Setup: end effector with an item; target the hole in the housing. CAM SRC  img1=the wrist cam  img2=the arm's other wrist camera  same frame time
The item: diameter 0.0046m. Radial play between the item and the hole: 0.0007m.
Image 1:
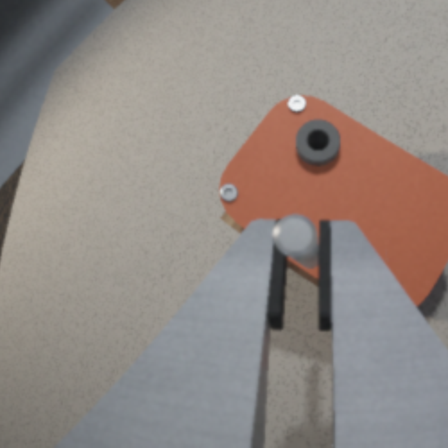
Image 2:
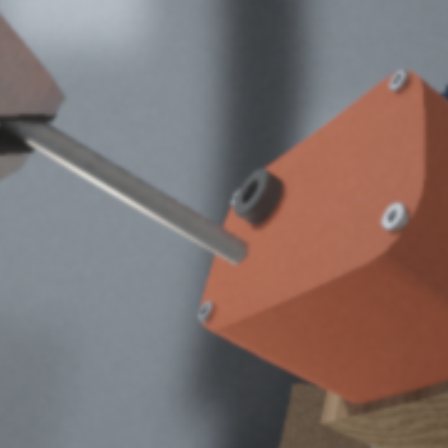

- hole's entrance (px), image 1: (318, 140)
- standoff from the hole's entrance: 7 mm
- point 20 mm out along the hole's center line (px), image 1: (318, 115)
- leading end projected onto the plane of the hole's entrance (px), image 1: (310, 260)
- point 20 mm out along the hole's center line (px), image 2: (177, 145)
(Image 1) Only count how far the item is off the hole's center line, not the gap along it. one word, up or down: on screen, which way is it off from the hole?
down
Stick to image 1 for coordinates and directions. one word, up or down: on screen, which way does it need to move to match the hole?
up
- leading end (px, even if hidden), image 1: (310, 259)
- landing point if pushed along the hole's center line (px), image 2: (273, 272)
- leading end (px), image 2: (243, 254)
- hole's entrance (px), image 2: (249, 191)
